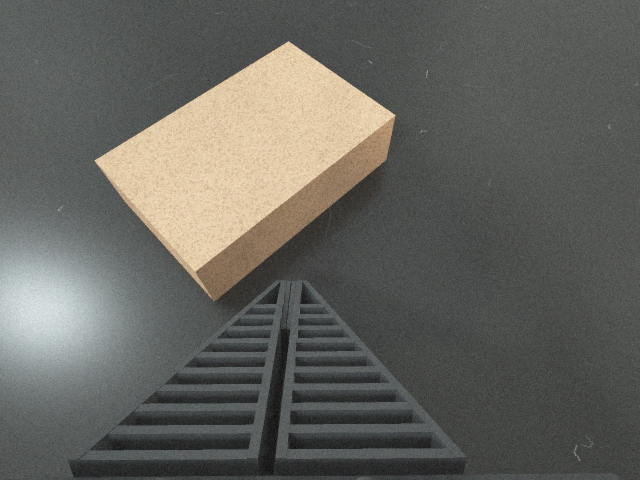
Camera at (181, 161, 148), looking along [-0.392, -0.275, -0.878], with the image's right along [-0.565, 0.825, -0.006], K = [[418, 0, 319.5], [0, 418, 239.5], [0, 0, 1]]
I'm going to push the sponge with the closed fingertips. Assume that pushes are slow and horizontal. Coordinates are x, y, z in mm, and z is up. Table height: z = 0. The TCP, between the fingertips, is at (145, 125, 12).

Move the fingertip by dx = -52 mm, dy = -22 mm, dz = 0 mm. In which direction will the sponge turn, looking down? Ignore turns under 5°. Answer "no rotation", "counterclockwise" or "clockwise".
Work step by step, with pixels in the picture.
The push goes from (292, 301) to (325, 171).
In the picture, it goes mostly up.
The center of mass is at (254, 160).
The push's line passes right of the center of mass.
Pushing up, right of the center of mass, turns it counterclockwise.
Answer: counterclockwise
